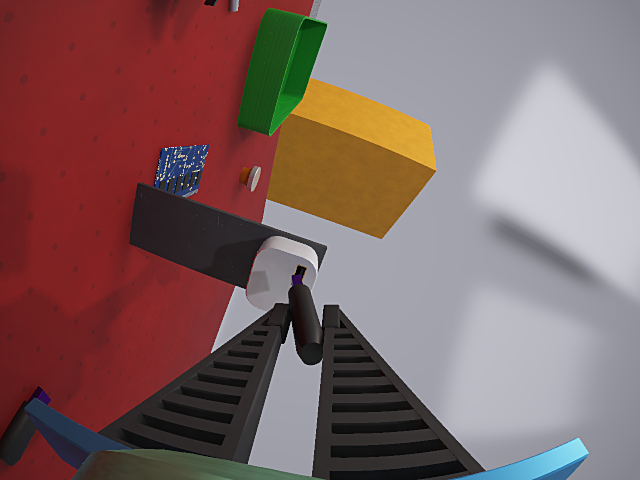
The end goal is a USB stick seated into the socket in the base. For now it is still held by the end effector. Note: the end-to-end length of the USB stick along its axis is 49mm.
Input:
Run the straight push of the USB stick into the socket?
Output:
No. Swing the USB stick's tail end 10.9° to the left and 2.9° nearer to the camera, pivoting on its tip. Twist it 20.5° clockwise, as seen from its tail end. Move the USB stick 0.8 mm further from the camera. Then push it straight in.

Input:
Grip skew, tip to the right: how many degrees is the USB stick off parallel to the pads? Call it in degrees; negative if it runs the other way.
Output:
-13.6

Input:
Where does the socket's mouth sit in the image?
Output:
(298, 276)

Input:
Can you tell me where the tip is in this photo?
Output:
(296, 285)

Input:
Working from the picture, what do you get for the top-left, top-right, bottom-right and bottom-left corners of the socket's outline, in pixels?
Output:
(298, 265), (306, 267), (299, 287), (291, 284)

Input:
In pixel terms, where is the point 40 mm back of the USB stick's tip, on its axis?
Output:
(308, 338)

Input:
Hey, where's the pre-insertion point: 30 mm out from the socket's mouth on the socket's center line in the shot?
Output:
(294, 304)

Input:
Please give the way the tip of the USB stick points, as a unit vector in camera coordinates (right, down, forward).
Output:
[-0.18, -0.36, 0.91]

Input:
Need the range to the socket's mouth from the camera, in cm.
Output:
15.3 cm

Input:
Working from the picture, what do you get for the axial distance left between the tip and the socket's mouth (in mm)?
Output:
12.7 mm

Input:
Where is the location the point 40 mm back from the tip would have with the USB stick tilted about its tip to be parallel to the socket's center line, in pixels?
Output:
(288, 332)

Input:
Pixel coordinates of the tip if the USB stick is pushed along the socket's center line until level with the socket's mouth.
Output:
(298, 274)
